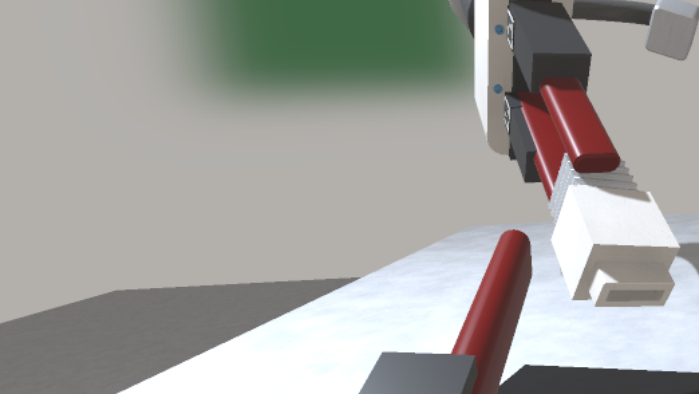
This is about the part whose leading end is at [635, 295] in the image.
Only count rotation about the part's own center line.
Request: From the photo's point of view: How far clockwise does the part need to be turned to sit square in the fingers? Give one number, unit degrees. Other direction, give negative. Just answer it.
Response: -10
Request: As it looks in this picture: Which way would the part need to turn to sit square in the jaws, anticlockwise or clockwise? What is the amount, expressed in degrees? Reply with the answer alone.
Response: anticlockwise, 10 deg
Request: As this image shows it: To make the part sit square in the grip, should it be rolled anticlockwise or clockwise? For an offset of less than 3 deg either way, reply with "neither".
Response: anticlockwise
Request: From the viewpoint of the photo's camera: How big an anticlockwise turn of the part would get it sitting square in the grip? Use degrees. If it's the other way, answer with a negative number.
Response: 10
